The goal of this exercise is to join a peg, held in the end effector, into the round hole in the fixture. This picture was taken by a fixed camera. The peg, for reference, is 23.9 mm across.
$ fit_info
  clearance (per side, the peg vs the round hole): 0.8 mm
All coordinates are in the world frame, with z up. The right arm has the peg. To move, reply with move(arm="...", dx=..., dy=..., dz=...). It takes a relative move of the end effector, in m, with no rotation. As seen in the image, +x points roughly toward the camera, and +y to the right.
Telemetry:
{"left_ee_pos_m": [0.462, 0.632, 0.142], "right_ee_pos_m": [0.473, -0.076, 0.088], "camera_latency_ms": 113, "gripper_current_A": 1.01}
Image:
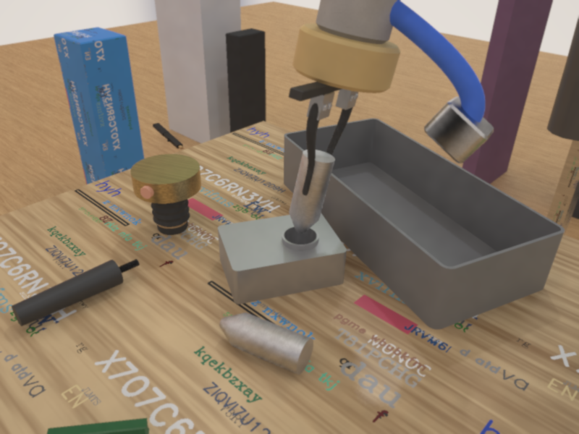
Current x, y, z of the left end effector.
[0.462, 0.632, 0.142]
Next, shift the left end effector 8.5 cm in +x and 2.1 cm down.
move(arm="left", dx=0.085, dy=0.000, dz=-0.021)
